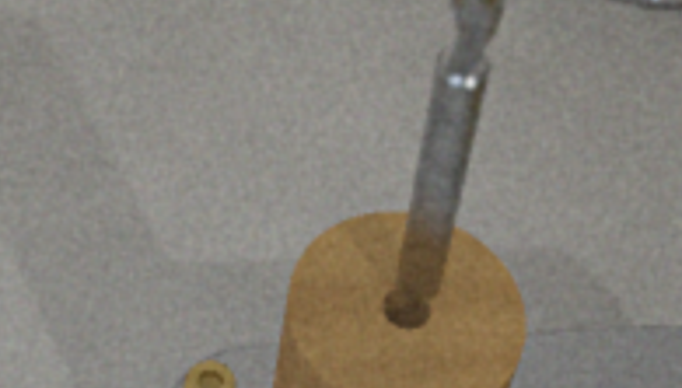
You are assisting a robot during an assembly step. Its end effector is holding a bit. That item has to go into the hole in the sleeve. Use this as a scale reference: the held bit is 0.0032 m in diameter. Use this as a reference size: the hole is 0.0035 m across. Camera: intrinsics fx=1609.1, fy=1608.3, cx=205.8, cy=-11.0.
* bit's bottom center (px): (417, 284)
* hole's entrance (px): (406, 308)
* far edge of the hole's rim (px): (411, 288)
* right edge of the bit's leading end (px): (440, 290)
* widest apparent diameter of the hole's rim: 50 px
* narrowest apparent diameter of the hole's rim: 41 px
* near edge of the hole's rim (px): (401, 328)
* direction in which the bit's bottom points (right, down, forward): [-0.01, 0.65, 0.76]
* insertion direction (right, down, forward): [-0.05, 0.69, 0.72]
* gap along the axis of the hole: 1.5 mm
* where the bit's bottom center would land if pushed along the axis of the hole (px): (414, 296)
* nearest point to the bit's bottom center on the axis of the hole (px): (409, 296)
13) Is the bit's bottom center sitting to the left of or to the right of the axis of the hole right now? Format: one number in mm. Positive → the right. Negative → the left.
0.3
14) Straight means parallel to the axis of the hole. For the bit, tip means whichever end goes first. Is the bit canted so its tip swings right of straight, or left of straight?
Right
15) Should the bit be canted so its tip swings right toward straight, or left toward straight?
Left
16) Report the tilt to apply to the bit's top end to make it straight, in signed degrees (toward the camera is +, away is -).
-4.3°
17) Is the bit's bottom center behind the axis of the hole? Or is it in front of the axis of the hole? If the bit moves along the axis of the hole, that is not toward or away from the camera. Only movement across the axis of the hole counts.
behind
